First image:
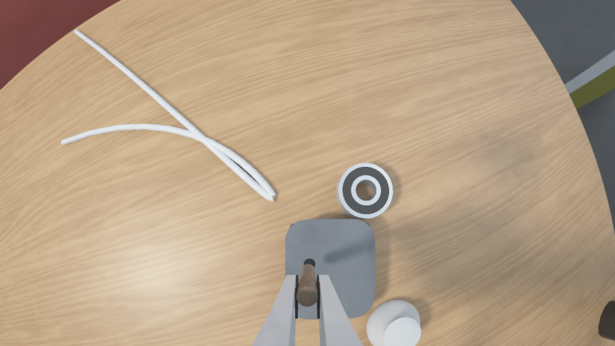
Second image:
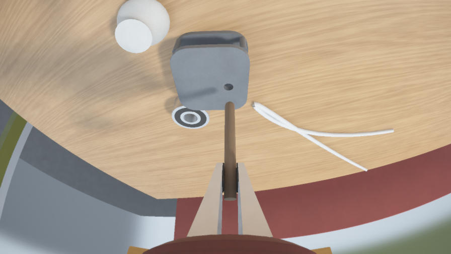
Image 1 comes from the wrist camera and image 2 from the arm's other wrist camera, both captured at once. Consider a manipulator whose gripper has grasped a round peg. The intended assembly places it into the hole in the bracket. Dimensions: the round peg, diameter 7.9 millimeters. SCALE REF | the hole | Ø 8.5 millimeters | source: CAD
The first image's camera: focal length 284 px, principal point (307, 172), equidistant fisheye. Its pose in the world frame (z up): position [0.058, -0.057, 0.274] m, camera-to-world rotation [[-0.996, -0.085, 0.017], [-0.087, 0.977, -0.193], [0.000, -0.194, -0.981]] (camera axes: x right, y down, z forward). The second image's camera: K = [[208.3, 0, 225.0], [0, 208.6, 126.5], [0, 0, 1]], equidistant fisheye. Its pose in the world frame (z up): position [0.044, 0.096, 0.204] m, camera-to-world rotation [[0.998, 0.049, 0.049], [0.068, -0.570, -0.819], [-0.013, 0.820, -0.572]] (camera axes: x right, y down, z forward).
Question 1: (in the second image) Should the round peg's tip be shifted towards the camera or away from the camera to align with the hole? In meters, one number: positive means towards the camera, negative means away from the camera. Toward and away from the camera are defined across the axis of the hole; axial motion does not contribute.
-0.0008

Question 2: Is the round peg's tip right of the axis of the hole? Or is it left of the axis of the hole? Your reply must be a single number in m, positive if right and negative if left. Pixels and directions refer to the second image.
0.0010
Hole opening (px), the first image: (309, 264)
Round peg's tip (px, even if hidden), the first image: (308, 269)
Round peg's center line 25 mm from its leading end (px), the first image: (307, 275)
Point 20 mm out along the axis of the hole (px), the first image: (309, 268)
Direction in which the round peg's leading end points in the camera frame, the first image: [0.01, 0.20, 0.98]
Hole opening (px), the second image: (228, 87)
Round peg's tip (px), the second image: (229, 102)
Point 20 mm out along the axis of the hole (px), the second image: (228, 104)
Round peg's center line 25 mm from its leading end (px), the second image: (229, 128)
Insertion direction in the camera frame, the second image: [0.01, -0.82, 0.57]
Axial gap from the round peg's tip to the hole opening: 0.0192 m
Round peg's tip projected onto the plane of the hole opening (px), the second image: (229, 86)
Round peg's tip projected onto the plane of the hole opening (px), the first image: (308, 265)

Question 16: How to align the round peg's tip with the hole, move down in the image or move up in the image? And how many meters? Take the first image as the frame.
0.0008 m up
